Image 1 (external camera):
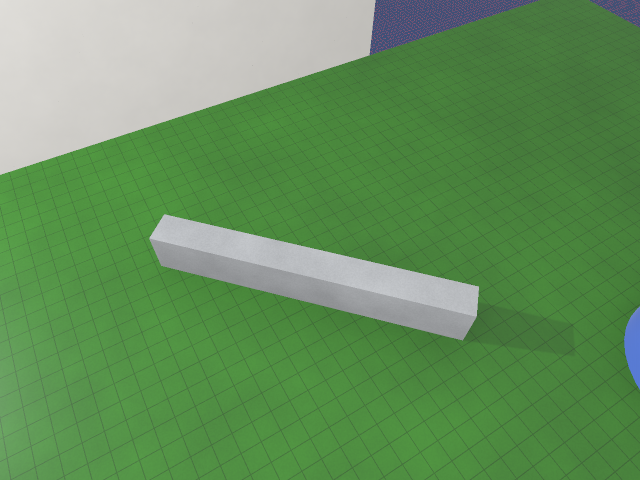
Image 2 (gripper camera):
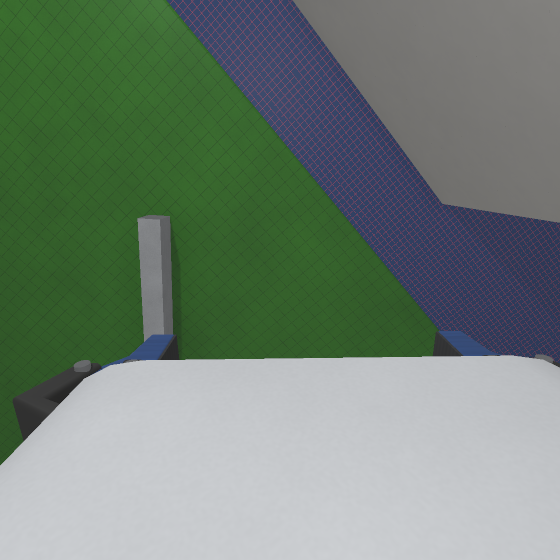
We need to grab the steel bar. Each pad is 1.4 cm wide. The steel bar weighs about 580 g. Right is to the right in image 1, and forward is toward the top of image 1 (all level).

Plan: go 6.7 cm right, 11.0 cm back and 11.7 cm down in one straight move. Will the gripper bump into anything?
No
